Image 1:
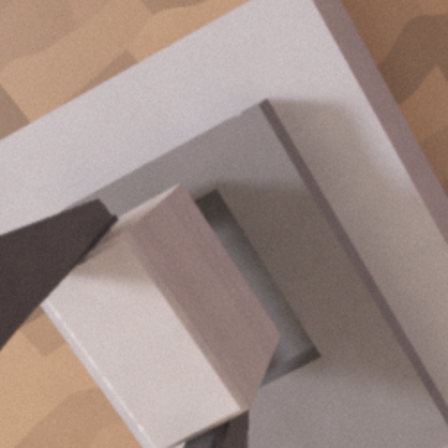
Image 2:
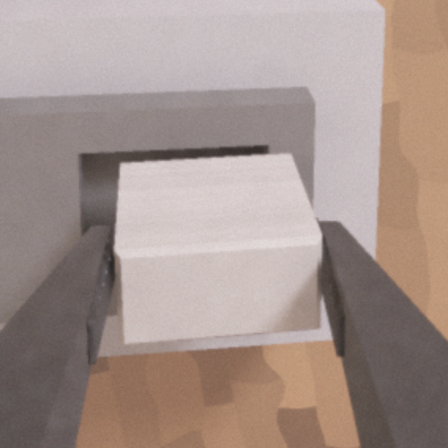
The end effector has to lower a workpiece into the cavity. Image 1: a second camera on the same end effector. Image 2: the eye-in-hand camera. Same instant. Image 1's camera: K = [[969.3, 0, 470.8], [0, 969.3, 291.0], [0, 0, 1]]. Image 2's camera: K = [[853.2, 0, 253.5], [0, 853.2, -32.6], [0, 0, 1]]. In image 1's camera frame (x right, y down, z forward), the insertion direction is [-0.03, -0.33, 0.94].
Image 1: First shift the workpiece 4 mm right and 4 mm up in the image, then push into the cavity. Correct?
No. That move goes the wrong way. Shift the workpiece 4 mm right and 4 mm down in the image. Then slide it straight in.
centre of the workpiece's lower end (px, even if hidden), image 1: (194, 280)
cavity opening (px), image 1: (221, 300)
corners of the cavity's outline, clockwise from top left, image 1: (116, 241), (216, 188), (321, 356), (226, 404)
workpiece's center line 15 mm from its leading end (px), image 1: (170, 312)
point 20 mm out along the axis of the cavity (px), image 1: (193, 346)
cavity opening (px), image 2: (175, 199)
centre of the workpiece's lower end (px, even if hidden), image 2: (207, 196)
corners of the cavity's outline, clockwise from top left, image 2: (77, 153), (268, 144), (267, 242), (81, 253)
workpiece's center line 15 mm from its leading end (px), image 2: (213, 240)
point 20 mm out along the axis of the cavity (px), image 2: (179, 260)
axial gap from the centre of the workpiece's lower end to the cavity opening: 2 mm
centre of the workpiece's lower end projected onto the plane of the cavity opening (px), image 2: (206, 190)
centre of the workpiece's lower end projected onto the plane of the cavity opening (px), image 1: (197, 276)
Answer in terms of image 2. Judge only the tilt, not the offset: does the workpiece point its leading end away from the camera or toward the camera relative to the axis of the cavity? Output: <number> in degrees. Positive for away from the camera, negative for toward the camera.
0
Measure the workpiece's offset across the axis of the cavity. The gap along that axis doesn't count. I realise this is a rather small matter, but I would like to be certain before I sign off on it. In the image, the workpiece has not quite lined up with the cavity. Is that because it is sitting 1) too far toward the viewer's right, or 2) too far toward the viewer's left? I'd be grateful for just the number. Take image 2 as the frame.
1
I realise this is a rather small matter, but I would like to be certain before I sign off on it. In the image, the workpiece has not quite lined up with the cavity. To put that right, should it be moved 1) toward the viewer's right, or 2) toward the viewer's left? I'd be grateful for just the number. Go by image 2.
2
